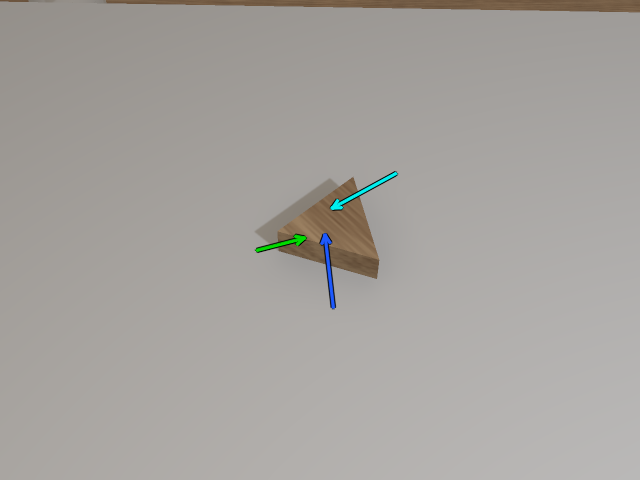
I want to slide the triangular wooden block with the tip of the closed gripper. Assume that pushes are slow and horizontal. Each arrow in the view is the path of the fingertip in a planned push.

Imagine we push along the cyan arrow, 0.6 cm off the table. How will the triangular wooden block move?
It slides, and turns counterclockwise by about 25° (seen from above).

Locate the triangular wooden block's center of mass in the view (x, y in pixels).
(336, 231)
